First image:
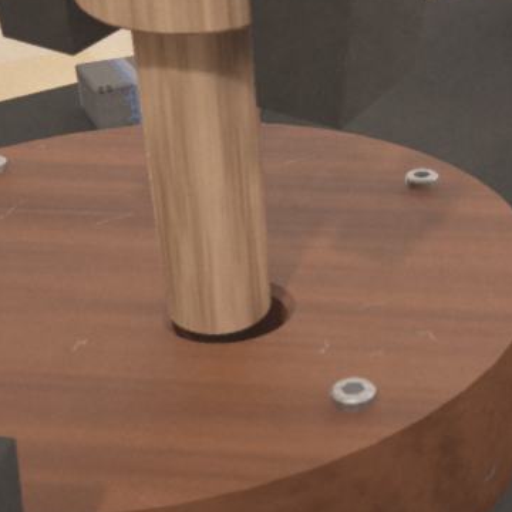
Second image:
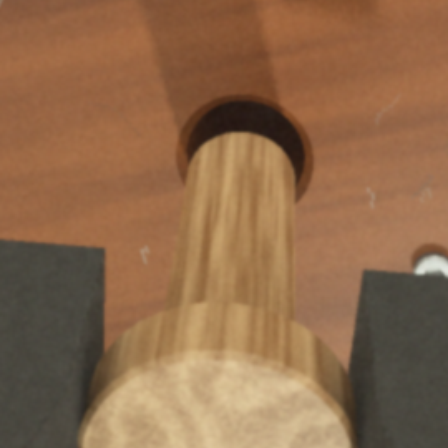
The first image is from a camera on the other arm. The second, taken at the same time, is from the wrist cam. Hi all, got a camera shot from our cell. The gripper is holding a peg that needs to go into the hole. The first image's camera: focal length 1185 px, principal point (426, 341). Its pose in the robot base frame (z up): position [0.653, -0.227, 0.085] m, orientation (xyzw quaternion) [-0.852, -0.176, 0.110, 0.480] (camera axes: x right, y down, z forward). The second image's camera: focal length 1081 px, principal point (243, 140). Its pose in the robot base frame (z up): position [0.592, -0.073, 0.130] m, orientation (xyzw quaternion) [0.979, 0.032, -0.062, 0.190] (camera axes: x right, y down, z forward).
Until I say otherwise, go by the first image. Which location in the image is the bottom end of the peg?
(218, 302)

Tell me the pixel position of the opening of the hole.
(228, 309)

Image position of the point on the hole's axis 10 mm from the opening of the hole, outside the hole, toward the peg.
(220, 235)

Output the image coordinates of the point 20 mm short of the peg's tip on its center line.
(205, 155)

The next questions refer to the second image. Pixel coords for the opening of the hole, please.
(244, 159)

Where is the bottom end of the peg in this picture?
(240, 180)

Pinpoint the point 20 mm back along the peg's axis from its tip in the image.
(232, 279)

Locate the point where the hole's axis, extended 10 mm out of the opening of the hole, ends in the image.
(232, 195)

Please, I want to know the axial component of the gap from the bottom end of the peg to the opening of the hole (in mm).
1.9 mm

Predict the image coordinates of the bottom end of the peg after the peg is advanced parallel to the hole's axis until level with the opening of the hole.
(243, 173)

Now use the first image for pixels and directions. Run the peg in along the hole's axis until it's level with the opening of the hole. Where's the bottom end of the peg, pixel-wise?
(220, 315)

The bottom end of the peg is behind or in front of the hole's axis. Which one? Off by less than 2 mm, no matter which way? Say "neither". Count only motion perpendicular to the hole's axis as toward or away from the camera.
neither

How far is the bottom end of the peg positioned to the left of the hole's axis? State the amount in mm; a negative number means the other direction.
1.1

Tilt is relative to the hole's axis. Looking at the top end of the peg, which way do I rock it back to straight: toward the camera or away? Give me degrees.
Away from the camera, 8°

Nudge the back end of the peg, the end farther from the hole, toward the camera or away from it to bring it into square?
Away from it

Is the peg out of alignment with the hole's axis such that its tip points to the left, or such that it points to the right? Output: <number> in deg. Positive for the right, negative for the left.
-1

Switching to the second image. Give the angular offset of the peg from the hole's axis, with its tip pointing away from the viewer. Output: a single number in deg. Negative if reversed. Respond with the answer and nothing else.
-4

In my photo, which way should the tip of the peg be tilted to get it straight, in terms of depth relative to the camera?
Away from the camera
